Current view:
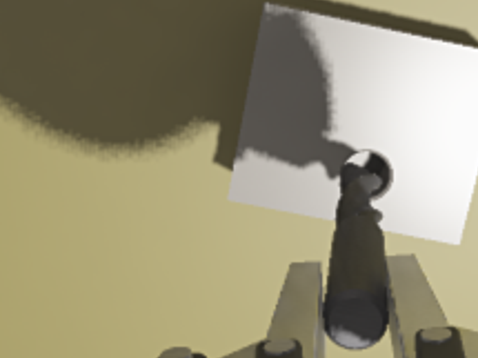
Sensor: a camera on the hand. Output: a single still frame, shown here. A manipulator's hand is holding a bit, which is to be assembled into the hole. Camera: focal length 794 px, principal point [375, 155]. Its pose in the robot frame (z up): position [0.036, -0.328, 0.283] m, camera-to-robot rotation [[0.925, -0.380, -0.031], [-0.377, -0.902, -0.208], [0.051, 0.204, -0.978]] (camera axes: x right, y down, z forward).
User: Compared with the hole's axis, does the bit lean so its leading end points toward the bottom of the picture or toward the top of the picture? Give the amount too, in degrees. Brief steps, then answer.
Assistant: Leading end at [360, 176]
50 mm back along its center line: [358, 231]
If it were straight, that would be at [367, 221]
The difference has a component of 9.2 px toward the bottom of the picture
At about 3.82 px/mm, that's 9.2 / 3.82 = 2.4 mm
Its back end leans asin(2.4 / 50) = 3° that way, so its leading end points toward the top of the picture
So: up, 3°
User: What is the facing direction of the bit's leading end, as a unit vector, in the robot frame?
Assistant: [0.06, 0.03, -1.00]
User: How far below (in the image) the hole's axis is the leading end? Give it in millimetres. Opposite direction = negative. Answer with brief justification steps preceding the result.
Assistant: Leading end at [360, 176], hole at [366, 175]
Gap along the axis ≈ 6.8 mm
Pushed straight in, it lands at [360, 171]
Its miss has a component of 4.5 px toward the top of the picture
Scale that way ≈ 3.03 px/mm
Offset = 4.5 / 3.03 = 1.5 mm
So: -1.5
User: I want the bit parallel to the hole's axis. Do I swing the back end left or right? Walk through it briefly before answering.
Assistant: Leading end at [360, 176]
50 mm back along its center line: [358, 231]
If it were straight, that would be at [367, 221]
The difference has a component of 8.4 px left
At about 3.97 px/mm, that's 8.4 / 3.97 = 2.1 mm
Its back end leans asin(2.1 / 50) = 2° that way, so its leading end points right
So: right
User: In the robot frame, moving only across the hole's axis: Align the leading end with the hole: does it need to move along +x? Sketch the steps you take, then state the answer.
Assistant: Move right ≈ 2.1 mm, along [0.93, -0.38, 0.00]
Move toward the bottom of the picture ≈ 1.5 mm, along [-0.38, -0.93, 0.00]
x: 2.1 × 0.93 + 1.5 × -0.38 = 1.4 mm
So: yes
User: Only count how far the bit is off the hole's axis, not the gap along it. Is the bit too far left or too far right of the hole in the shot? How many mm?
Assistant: Left, 2.1 mm
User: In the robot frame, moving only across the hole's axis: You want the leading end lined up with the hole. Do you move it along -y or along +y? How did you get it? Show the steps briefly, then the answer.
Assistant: Move right ≈ 2.1 mm, along [0.93, -0.38, 0.00]
Move toward the bottom of the picture ≈ 1.5 mm, along [-0.38, -0.93, 0.00]
y: 2.1 × -0.38 + 1.5 × -0.93 = -2.2 mm
So: -y
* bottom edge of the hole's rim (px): [366, 199]
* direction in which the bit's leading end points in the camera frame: [-0.01, -0.25, 0.97]
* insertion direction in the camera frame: [-0.05, -0.20, 0.98]
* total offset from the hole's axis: 2.6 mm
